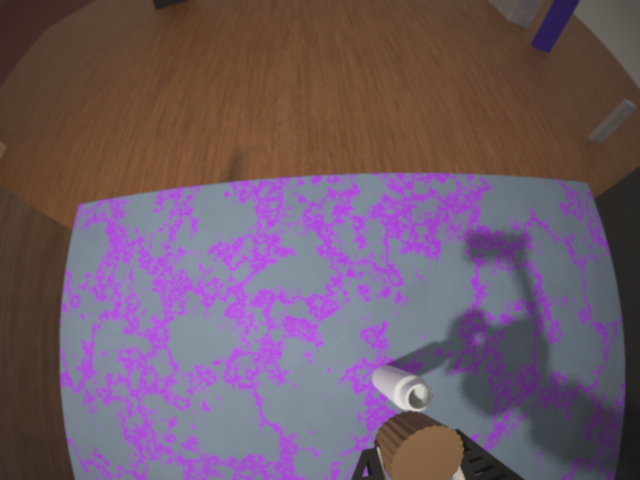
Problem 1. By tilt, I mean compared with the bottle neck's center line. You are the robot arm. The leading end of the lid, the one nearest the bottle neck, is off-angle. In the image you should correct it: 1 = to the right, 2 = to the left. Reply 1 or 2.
1
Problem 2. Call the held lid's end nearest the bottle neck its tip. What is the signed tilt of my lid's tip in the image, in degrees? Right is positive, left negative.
-4°
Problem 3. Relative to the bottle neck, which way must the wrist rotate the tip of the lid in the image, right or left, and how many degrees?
Right, 4 degrees
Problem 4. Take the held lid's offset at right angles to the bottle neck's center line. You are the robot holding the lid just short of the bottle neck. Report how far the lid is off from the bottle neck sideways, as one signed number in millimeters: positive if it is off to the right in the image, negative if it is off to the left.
-28.4 mm
